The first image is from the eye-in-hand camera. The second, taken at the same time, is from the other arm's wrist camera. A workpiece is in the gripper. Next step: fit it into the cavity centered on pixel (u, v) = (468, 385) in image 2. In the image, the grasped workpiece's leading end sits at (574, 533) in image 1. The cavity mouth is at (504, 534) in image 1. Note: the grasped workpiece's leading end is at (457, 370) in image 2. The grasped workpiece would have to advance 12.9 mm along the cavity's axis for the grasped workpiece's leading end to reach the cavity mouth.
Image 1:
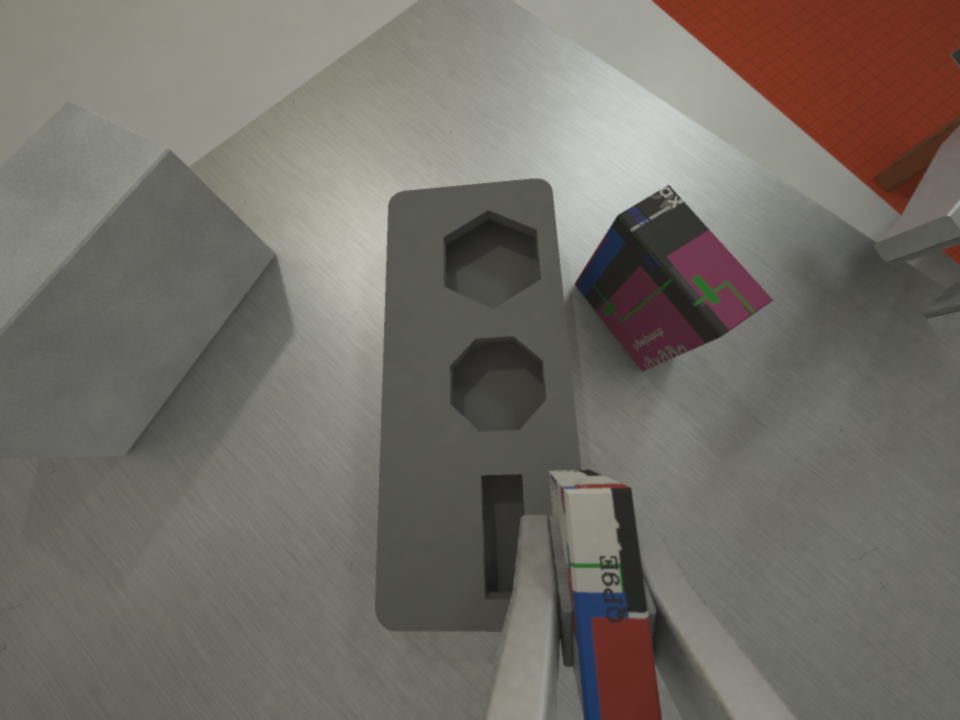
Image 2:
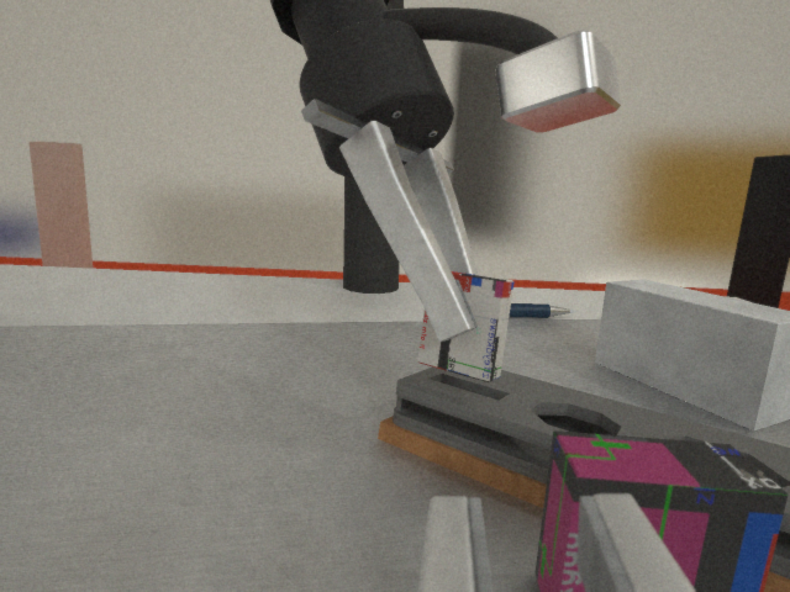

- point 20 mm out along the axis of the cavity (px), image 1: (502, 552)
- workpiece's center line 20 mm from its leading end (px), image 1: (586, 554)
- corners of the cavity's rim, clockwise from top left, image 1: (480, 475), (522, 474), (530, 599), (485, 599)
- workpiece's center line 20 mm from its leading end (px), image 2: (463, 328)
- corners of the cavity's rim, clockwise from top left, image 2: (428, 378), (441, 373), (510, 393), (498, 400)
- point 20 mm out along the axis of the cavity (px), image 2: (473, 347)
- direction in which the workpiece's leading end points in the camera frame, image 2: [-0.12, 0.99, 0.08]
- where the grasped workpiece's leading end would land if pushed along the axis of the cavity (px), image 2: (454, 397)
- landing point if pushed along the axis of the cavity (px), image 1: (567, 524)
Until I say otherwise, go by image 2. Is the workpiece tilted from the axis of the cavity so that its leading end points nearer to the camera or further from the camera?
nearer
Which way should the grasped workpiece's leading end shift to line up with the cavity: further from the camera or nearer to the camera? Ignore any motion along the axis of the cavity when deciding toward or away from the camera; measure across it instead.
further
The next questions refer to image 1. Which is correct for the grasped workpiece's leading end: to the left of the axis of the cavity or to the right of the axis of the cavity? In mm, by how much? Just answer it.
21.3 mm right
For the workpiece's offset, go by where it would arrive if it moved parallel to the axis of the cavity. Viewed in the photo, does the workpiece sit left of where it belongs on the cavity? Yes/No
No
